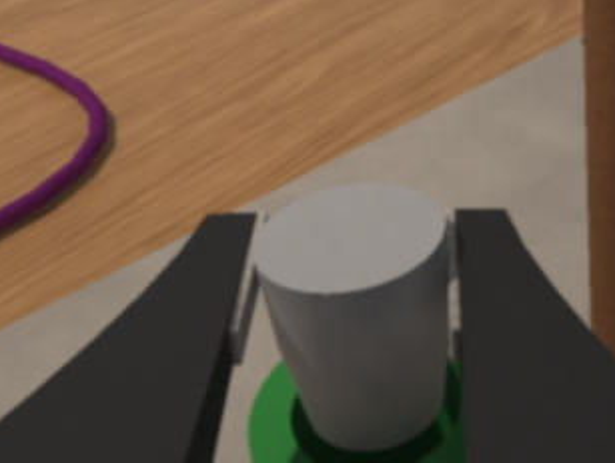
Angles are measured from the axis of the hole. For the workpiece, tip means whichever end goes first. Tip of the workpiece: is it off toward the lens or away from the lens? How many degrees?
Toward the lens, 4°
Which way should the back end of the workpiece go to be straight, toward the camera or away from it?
Toward the camera, by 4°.
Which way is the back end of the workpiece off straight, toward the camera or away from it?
Away from the camera, by 4°.
